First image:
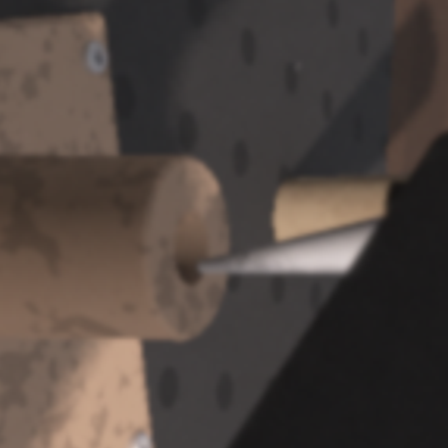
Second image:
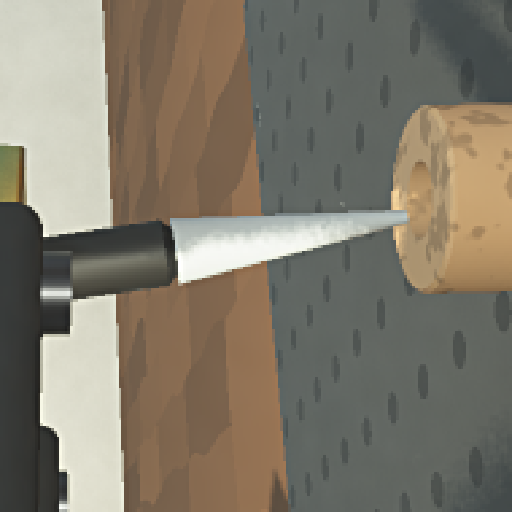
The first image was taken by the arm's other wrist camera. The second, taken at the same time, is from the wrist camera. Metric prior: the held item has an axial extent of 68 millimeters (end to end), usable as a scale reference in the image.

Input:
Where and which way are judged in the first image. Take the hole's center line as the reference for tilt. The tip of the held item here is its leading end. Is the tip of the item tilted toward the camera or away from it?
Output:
away
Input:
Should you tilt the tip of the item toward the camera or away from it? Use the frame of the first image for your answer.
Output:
toward
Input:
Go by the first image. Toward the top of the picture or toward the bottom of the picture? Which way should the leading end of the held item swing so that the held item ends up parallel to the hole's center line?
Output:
up
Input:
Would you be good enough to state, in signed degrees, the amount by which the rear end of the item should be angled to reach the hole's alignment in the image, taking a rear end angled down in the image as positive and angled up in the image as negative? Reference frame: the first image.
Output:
+7°
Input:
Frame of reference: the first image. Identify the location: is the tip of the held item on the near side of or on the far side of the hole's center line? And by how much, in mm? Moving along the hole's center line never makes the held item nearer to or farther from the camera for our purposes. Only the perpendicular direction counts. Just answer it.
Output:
3 mm to the near side
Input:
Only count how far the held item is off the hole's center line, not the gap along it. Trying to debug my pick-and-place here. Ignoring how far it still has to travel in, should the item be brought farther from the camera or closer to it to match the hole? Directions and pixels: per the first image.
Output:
Farther
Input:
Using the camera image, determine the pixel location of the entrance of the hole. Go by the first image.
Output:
(191, 247)
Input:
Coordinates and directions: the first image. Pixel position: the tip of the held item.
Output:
(201, 266)
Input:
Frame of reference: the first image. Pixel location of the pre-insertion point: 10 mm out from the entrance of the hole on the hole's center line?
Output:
(293, 248)
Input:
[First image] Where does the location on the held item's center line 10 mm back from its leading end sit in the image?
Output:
(302, 253)
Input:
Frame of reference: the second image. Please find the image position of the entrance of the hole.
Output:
(419, 200)
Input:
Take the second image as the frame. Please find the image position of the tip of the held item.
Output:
(406, 216)
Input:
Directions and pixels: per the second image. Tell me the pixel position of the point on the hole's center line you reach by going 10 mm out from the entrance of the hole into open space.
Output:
(317, 202)
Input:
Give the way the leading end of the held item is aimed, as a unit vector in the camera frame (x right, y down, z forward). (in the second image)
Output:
[0.99, -0.15, -0.04]
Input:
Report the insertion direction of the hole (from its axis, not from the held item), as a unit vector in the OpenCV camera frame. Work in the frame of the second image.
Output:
[1.00, -0.03, 0.04]
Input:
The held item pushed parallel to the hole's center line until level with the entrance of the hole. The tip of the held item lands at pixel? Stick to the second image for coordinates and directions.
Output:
(429, 216)
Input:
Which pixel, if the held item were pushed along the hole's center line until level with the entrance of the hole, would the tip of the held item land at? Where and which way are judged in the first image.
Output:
(177, 266)
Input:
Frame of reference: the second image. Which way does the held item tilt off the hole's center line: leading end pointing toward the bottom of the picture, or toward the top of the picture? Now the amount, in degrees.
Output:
7° up
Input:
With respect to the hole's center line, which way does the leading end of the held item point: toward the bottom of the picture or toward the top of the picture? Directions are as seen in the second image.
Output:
up
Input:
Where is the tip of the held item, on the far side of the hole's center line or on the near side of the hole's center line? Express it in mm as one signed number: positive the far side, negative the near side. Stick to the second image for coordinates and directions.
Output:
-3
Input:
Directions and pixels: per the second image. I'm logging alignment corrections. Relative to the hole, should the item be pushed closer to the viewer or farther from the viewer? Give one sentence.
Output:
It should be pushed farther from the viewer.
